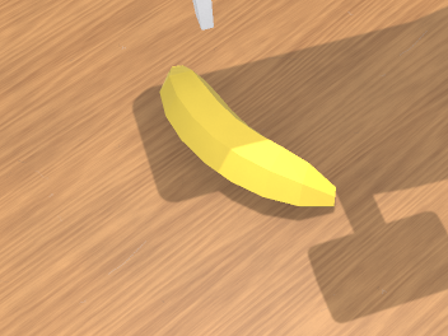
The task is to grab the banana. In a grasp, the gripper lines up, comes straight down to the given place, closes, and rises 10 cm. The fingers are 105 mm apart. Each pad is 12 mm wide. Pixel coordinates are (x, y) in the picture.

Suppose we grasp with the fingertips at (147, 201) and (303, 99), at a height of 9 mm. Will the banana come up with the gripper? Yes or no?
Yes
